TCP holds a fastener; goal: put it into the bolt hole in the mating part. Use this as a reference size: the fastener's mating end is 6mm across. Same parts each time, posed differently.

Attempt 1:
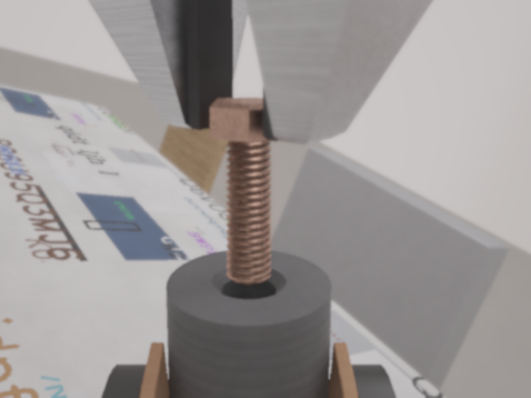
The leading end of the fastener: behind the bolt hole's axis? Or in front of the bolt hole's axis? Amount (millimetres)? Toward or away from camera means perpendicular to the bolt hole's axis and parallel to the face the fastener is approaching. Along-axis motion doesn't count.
0.0 mm

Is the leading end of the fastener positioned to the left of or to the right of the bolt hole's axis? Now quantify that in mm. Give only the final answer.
0.0 mm

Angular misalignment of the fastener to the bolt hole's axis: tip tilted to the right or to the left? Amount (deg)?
0°

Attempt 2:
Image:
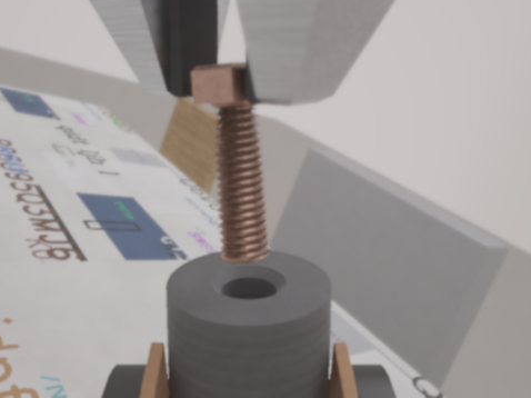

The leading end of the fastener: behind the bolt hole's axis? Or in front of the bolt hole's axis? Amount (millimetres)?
in front, 4.4 mm

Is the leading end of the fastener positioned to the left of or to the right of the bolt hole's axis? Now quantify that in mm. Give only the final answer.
left, 0.5 mm

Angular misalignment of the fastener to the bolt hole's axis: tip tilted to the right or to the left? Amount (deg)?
right, 4°

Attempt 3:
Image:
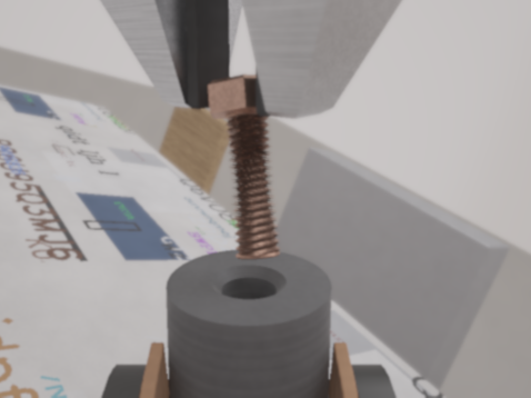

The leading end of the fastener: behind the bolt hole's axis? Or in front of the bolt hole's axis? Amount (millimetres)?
in front, 0.5 mm

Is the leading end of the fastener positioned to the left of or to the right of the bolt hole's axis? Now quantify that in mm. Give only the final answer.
right, 1.2 mm

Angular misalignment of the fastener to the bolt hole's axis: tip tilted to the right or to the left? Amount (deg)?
right, 5°

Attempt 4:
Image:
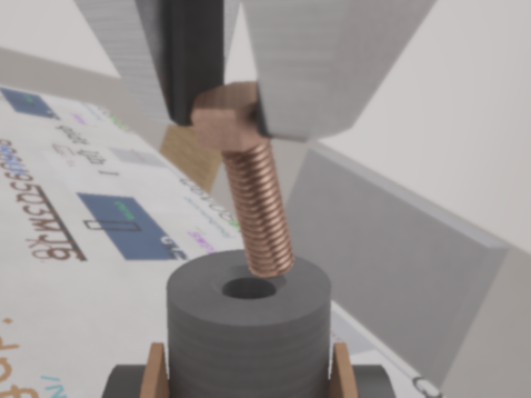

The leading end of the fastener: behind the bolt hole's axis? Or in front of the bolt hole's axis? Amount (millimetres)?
in front, 2.1 mm

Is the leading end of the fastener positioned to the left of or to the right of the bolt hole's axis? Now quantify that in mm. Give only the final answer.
right, 3.0 mm

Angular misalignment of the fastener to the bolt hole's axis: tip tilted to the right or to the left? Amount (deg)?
right, 11°

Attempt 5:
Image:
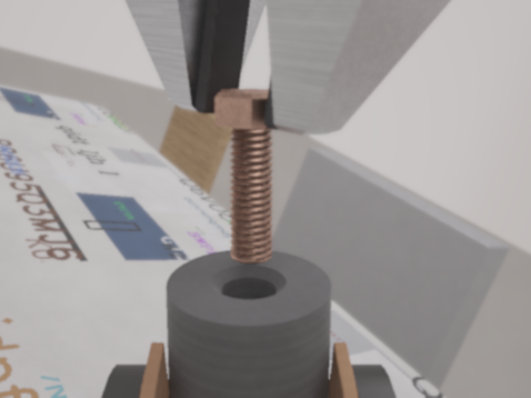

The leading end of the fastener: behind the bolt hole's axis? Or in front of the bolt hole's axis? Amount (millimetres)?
behind, 4.2 mm

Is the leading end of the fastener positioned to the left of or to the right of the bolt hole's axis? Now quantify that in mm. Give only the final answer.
right, 0.3 mm

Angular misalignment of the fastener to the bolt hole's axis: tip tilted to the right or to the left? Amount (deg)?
0°

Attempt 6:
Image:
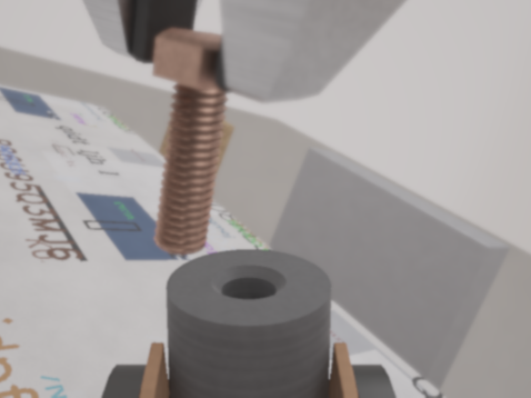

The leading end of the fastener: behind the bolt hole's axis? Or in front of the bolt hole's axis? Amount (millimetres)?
in front, 7.9 mm

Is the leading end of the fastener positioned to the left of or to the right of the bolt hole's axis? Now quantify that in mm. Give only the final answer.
left, 8.3 mm

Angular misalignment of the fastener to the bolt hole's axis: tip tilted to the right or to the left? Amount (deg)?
left, 9°

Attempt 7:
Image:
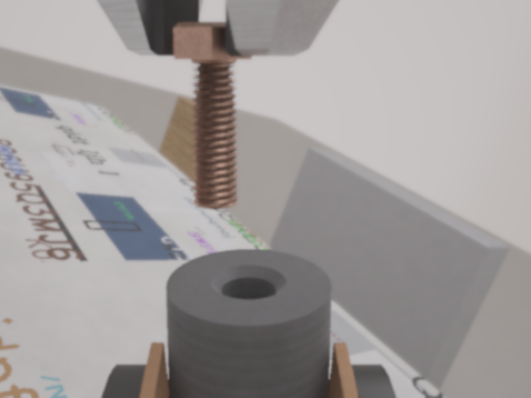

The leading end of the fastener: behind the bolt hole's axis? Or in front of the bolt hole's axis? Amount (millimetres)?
behind, 1.6 mm

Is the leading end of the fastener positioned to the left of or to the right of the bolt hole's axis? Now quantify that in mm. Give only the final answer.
left, 4.4 mm

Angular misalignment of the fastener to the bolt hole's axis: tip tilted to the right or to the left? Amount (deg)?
0°
